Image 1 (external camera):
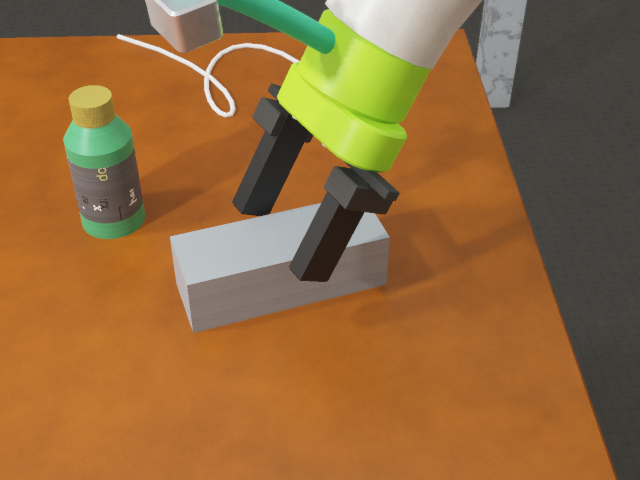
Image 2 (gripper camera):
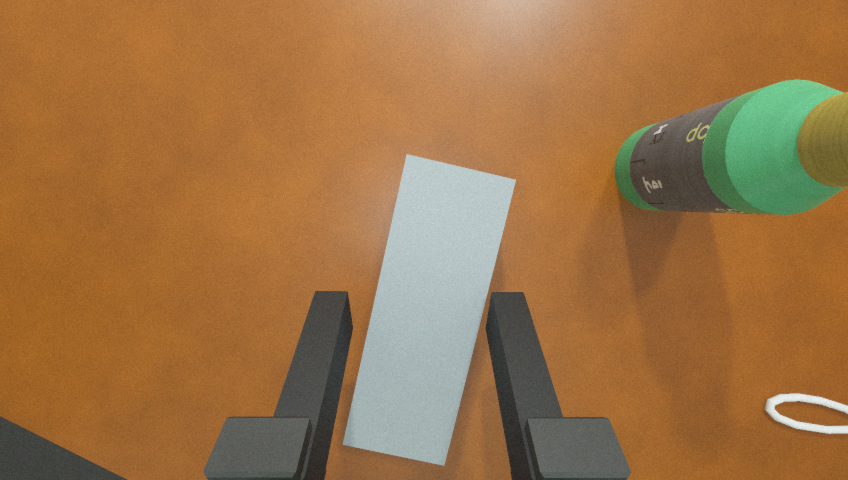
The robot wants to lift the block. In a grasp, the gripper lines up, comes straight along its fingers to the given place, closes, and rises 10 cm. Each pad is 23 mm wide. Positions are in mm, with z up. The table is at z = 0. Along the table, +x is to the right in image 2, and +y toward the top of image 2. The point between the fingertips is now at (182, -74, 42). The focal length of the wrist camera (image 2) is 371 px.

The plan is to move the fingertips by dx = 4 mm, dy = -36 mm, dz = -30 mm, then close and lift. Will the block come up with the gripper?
No.

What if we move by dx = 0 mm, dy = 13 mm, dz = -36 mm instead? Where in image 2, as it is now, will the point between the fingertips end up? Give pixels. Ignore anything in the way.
(419, 266)

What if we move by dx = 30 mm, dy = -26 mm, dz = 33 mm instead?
(502, 402)
